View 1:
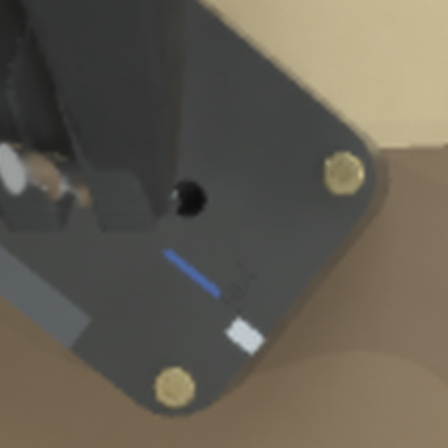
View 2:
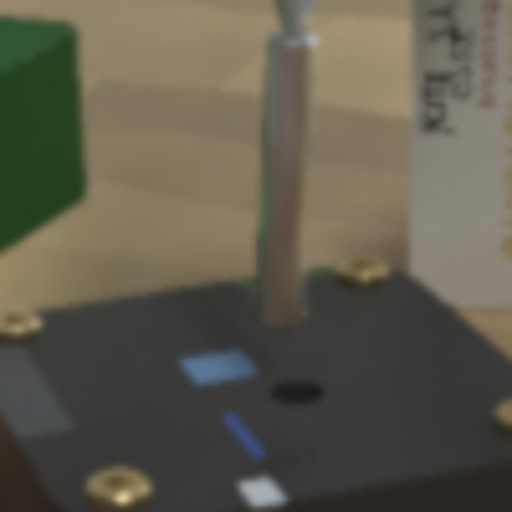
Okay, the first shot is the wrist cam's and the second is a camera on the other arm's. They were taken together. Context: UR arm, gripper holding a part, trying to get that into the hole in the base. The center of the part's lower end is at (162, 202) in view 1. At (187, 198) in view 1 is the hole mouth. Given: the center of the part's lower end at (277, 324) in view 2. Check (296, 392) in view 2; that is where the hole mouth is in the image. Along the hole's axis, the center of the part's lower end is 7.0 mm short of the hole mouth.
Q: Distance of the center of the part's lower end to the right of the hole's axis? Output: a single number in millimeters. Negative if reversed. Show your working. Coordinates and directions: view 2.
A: Leading end at (277, 324), hole at (296, 392)
Gap along the axis ≈ 7.0 mm
Pushed straight in, it lands at (279, 390)
Its miss has a component of 17.5 px left
Scale that way ≈ 10.52 px/mm
Offset = 17.5 / 10.52 = 1.7 mm
=> -1.7
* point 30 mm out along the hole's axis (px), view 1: (123, 197)
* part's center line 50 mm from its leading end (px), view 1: (50, 177)
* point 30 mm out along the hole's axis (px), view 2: (291, 90)
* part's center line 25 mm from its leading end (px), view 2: (290, 67)
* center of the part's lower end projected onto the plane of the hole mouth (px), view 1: (175, 202)
